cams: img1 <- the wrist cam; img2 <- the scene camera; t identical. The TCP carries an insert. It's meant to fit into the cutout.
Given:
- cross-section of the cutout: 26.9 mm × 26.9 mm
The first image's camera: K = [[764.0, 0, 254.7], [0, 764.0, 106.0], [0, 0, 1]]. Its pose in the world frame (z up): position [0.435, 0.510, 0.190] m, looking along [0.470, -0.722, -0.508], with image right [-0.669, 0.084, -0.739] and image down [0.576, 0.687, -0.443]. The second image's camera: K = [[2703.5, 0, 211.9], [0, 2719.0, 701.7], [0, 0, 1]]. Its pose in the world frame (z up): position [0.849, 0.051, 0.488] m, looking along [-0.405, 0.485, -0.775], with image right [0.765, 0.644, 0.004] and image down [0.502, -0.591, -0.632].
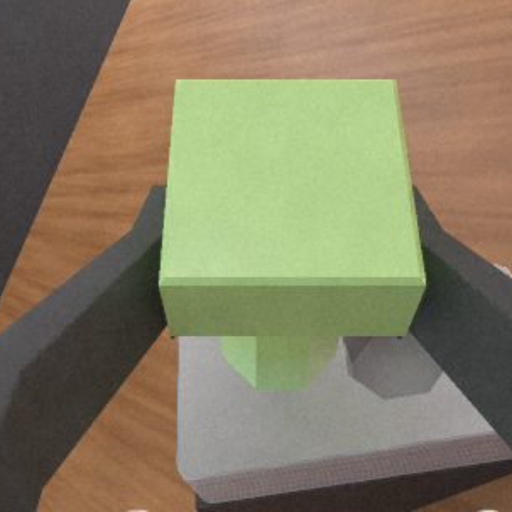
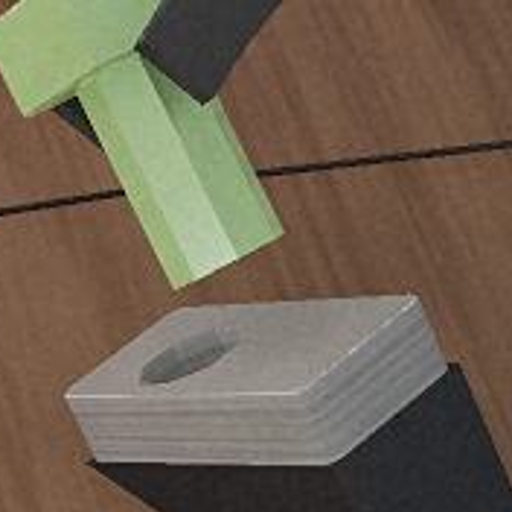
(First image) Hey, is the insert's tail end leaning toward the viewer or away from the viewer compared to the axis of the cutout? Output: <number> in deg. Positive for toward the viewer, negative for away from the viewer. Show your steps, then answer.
Tip at (278, 332)
50 mm back along its center line: (285, 233)
If it were straight, that would be at (223, 212)
The difference has a component of 34.7 px toward the viewer
At about 4.18 px/mm, that's 34.7 / 4.18 = 8.3 mm
Its tail end leans asin(8.3 / 50) = 10° that way, so its tip points away from the viewer
Answer: 10
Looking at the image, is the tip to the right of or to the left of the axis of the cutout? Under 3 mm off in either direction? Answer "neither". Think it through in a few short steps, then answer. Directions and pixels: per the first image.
Tip at (278, 332), cutout at (396, 345)
Gap along the axis ≈ 22.3 mm
Pushed straight in, it lands at (297, 372)
Its miss has a component of 102.5 px to the left
Scale that way ≈ 3.85 px/mm
Offset = 102.5 / 3.85 = 26.6 mm
Answer: Left
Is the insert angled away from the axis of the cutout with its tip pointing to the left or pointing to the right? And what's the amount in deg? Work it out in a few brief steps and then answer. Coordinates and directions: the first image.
Tip at (278, 332)
50 mm back along its center line: (285, 233)
If it were straight, that would be at (223, 212)
The difference has a component of 52.9 px to the right
At about 5.22 px/mm, that's 52.9 / 5.22 = 10.1 mm
Its tail end leans asin(10.1 / 50) = 12° that way, so its tip points to the left
Answer: 12 deg left
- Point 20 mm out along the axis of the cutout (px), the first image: (387, 307)
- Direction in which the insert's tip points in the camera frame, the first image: [0.00, 0.61, 0.79]
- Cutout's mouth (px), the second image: (191, 355)
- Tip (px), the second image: (229, 261)
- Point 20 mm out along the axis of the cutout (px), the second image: (156, 281)
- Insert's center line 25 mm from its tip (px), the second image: (180, 162)
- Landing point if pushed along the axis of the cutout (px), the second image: (268, 346)
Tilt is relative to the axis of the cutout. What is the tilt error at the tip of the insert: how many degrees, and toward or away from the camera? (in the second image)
15° toward the camera
